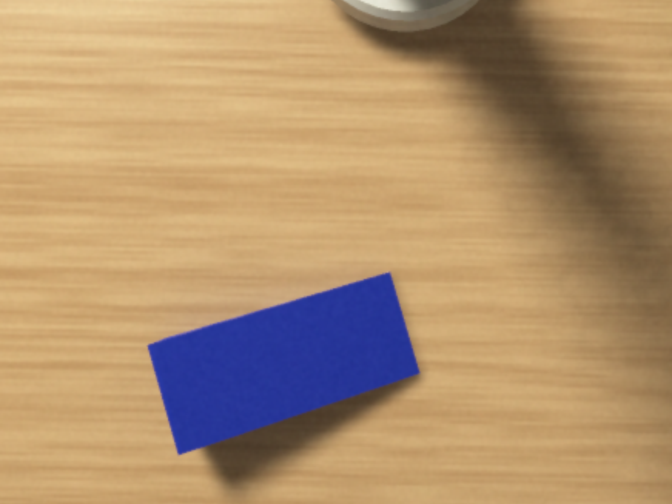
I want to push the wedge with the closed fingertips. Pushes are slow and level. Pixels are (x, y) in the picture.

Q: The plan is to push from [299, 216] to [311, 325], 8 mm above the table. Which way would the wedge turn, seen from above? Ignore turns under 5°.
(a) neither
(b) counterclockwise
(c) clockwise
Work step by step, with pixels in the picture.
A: In the picture, it goes mostly down.
The center of mass is at [258, 367].
The push's line passes right of the center of mass.
Pushing down, right of the center of mass, turns it clockwise.
Answer: c
